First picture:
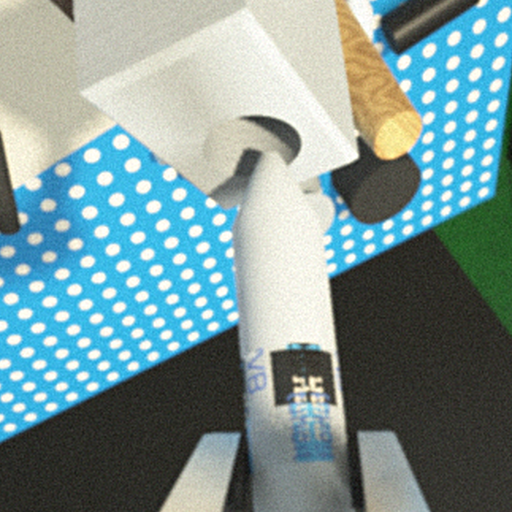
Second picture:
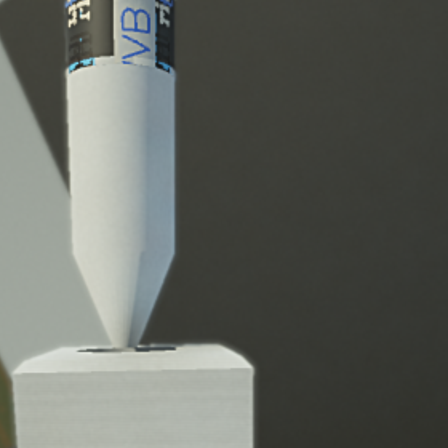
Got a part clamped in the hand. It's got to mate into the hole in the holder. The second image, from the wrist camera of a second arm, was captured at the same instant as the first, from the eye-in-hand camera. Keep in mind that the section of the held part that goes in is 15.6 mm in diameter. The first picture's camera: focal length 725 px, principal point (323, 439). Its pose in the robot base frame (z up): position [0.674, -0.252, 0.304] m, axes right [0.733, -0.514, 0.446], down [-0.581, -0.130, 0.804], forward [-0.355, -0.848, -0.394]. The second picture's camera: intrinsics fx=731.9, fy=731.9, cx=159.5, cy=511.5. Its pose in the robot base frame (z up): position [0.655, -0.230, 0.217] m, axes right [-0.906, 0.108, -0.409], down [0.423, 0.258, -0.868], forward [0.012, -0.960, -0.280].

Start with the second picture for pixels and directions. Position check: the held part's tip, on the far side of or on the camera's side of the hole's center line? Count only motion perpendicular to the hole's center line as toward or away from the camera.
far side
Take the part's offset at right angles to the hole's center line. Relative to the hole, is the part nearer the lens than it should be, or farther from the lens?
Farther
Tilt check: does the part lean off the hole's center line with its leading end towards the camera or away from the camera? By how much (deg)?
away, 1°
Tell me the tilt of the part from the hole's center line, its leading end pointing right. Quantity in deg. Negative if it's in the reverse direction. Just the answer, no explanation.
-1
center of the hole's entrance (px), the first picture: (252, 148)
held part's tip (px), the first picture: (269, 157)
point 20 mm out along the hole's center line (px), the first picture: (265, 253)
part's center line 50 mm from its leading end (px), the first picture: (296, 432)
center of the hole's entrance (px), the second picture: (131, 349)
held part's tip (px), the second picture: (125, 347)
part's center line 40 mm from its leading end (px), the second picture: (120, 62)
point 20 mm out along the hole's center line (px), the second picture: (127, 209)
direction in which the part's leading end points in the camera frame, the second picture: [0.00, 0.96, 0.27]
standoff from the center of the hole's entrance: 0 mm
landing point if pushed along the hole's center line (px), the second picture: (125, 348)
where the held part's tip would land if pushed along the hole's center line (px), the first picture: (269, 156)
